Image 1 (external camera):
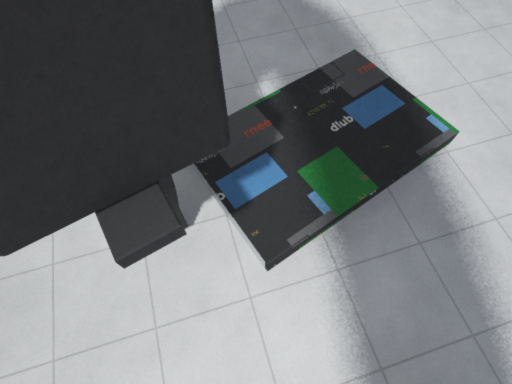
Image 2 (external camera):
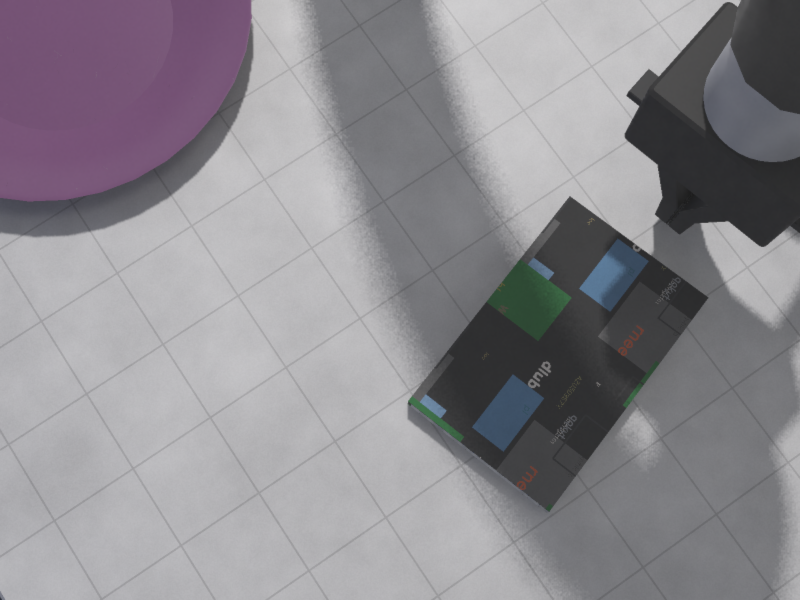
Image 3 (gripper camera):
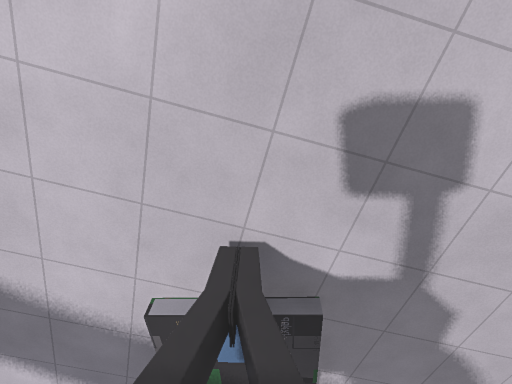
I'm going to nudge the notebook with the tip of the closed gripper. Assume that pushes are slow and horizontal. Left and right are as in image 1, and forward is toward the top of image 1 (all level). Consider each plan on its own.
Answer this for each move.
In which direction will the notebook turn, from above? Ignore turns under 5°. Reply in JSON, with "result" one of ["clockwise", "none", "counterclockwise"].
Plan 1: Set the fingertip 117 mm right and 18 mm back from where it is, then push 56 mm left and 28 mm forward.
{"result": "clockwise"}
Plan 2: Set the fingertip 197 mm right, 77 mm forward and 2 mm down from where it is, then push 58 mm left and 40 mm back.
{"result": "clockwise"}
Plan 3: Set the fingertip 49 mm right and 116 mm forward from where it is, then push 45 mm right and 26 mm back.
{"result": "clockwise"}
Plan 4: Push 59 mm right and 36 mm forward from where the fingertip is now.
{"result": "none"}
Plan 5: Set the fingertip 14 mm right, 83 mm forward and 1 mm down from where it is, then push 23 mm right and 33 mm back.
{"result": "counterclockwise"}
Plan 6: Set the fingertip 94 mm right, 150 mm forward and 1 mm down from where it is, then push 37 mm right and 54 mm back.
{"result": "clockwise"}
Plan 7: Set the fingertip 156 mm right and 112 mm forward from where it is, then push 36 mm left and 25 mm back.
{"result": "none"}
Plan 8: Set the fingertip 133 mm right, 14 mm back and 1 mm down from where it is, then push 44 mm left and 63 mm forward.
{"result": "none"}
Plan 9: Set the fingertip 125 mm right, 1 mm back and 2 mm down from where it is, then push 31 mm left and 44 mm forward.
{"result": "none"}
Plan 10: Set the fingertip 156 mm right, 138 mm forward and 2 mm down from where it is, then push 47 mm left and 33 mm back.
{"result": "counterclockwise"}
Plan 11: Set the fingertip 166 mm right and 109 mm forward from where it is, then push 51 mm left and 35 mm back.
{"result": "none"}
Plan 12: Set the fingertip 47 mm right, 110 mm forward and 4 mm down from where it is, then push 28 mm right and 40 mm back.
{"result": "none"}
